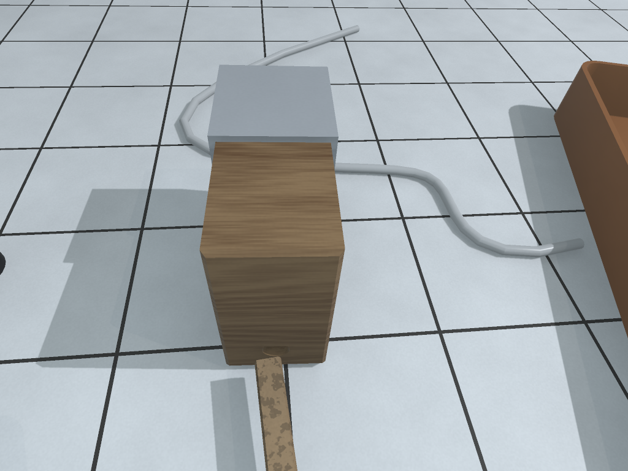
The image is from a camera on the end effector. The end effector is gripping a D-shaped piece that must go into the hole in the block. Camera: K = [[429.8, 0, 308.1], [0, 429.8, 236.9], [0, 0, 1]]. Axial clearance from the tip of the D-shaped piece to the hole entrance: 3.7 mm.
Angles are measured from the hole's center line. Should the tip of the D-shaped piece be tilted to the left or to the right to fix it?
The tip should be tilted to the right.

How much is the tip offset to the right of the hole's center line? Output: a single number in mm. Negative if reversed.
-2.4

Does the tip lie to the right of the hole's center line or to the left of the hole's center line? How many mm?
2.4 mm left

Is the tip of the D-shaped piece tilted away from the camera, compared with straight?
No

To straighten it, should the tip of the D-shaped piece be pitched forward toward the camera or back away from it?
The tip should be pitched back away from the camera.

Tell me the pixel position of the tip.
(267, 361)

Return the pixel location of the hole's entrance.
(275, 349)

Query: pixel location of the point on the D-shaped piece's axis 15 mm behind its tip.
(274, 412)

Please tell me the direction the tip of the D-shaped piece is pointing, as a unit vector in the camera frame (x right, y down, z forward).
[-0.18, -0.78, 0.60]

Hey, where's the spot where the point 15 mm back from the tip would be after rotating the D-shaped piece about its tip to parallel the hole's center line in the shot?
(267, 412)

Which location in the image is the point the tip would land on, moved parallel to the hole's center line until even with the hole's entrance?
(268, 349)
